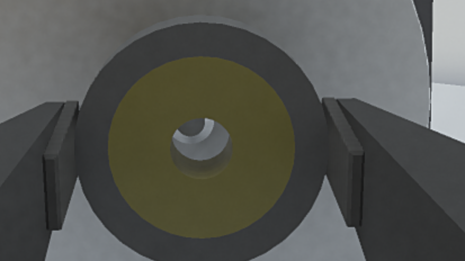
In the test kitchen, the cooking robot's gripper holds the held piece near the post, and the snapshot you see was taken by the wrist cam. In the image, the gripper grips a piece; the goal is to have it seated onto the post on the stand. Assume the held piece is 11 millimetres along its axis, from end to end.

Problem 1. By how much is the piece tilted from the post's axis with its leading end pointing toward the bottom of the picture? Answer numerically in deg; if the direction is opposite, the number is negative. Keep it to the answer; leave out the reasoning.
-2
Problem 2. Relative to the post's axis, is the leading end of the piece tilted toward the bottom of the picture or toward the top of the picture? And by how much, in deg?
2° up
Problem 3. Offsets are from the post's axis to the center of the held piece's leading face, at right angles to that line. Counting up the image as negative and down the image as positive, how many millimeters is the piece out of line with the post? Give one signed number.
+1 mm
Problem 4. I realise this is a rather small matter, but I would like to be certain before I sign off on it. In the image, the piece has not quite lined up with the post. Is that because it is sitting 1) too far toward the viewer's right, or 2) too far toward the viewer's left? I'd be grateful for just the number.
1
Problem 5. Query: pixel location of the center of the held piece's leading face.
[200, 132]
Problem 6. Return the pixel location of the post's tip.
[190, 122]
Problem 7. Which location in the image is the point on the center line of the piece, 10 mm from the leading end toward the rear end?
[201, 146]
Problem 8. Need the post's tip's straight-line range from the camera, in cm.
15.7 cm
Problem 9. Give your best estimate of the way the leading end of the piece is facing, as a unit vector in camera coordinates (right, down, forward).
[0.01, -0.16, 0.99]
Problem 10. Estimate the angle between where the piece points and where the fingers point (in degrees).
6
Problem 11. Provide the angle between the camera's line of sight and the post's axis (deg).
11
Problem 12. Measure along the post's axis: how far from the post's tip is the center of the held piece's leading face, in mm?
Can't tell exactly when looking along the axis: roughly 0 to 17 mm. A side view would settle it.
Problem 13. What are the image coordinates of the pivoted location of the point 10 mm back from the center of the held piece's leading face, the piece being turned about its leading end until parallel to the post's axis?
[201, 144]
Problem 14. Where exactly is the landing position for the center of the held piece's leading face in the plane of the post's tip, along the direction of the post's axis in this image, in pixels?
[200, 129]
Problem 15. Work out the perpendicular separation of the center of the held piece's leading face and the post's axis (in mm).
2
